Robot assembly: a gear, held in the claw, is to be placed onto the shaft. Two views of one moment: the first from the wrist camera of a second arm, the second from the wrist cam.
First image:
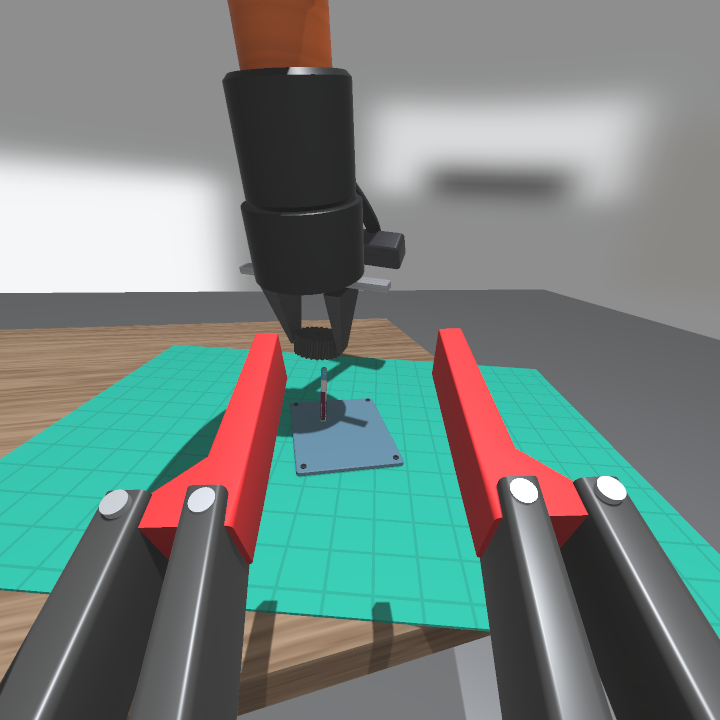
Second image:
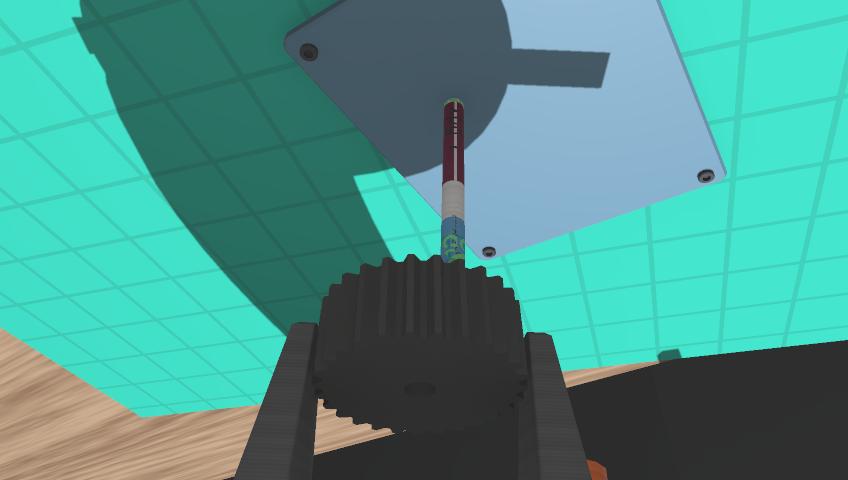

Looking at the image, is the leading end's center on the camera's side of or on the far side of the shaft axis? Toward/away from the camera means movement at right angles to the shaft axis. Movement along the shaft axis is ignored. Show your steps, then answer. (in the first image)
The first image: leading end at (317, 351), shaft at (324, 367)
The second image: leading end at (420, 316), shaft at (452, 262)
Let g be the gap along the axis, d the offset away from the first image's camera, and s the offset to the right in the first image
s ≈ -5.6 mm
In the first image it looks 13.2 mm out along the axis: 0.92 g + 0.4 d = 13.2
In the second image it looks 10.5 mm out along the axis: 0.8 g - 0.55 d - 0.24 s = 10.5
Solving: g = 13.2 mm, d = 2.6 mm
Final answer: far side

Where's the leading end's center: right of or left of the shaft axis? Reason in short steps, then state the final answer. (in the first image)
Leading end at (317, 351), shaft at (324, 367)
Gap along the axis ≈ 13.3 mm
Pushed straight on, it lands at (317, 366)
Its miss has a component of 6.7 px left
Scale that way ≈ 1.2 px/mm
Offset = 6.7 / 1.2 = 5.6 mm
Final answer: left

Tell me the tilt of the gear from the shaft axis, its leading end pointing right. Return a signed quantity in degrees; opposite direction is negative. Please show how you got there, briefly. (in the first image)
Leading end at (317, 351)
10 mm back along its center line: (318, 340)
If it were straight, that would be at (317, 340)
The difference has a component of 0.5 px right
At about 1.23 px/mm, that's 0.5 / 1.23 = 0.4 mm
Its back end leans asin(0.4 / 10) = 2° that way, so its leading end points left
Final answer: -2

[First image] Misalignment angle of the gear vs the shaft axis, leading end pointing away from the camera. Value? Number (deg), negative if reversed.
0
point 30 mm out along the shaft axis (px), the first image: (324, 333)
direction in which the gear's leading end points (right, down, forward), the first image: [-0.10, 0.93, 0.37]
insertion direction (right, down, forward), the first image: [-0.05, 0.92, 0.38]
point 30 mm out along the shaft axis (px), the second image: (451, 397)
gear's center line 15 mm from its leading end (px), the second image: (420, 386)
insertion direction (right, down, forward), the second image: [0.04, -0.77, 0.64]
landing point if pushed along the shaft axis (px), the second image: (423, 261)

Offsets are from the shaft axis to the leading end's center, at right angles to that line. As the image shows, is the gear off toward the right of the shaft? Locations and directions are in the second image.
No
